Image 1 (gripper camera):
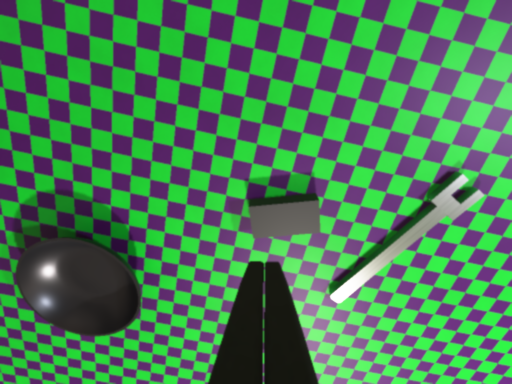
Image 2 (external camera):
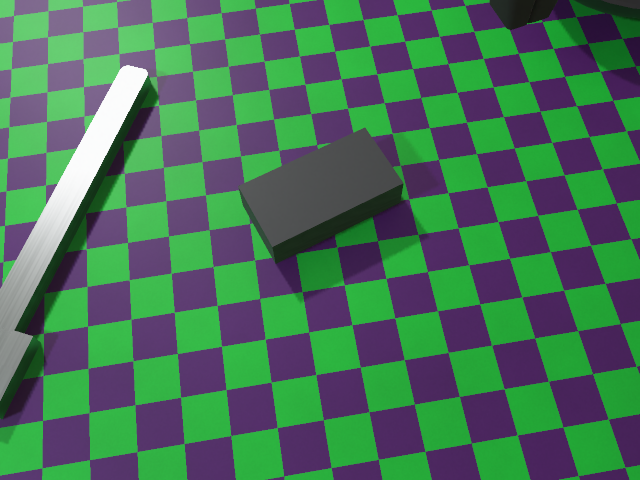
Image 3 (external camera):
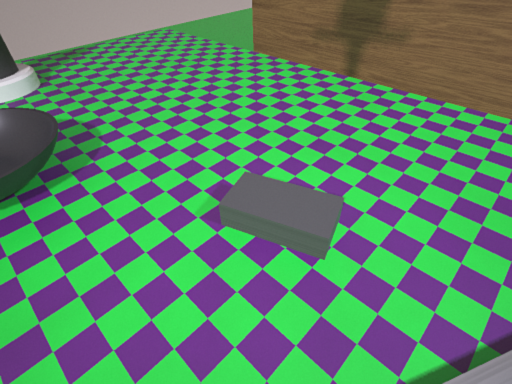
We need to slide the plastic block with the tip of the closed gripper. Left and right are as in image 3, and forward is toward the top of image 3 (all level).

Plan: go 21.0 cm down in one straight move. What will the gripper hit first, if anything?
The table
